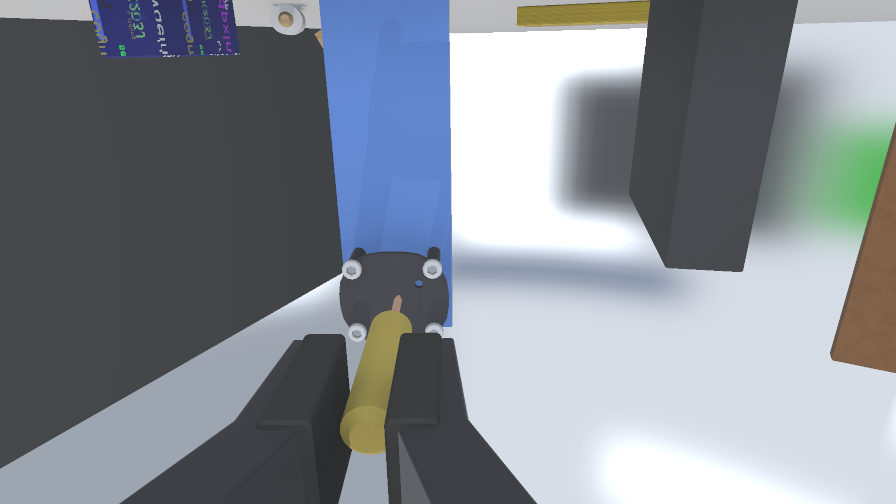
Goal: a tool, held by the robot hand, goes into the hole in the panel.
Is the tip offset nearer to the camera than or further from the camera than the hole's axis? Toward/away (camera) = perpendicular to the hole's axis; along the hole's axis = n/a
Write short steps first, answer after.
Tip at [399, 295], hole at [418, 284]
Gap along the axis ≈ 25.7 mm
Pushed straight in, it lands at [406, 263]
Its miss has a component of 18.4 px nearer to the camera
Scale that way ≈ 2.61 px/mm
Offset = 18.4 / 2.61 = 7.0 mm
Answer: Nearer

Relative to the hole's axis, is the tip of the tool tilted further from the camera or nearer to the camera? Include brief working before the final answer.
Tip at [399, 295]
50 mm back along its center line: [378, 387]
If it were straight, that would be at [376, 396]
The difference has a component of 9.1 px nearer to the camera
At about 3.89 px/mm, that's 9.1 / 3.89 = 2.3 mm
Its back end leans asin(2.3 / 50) = 3° that way, so its tip points further from the camera
Answer: Further

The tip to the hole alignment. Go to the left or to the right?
Right

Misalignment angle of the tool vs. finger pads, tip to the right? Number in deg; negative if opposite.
0

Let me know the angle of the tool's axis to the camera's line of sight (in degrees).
24

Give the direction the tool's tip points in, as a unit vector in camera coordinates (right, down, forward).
[0.00, -0.32, 0.95]

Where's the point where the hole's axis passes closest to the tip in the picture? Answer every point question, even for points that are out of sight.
[413, 319]

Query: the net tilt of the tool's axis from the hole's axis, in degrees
3
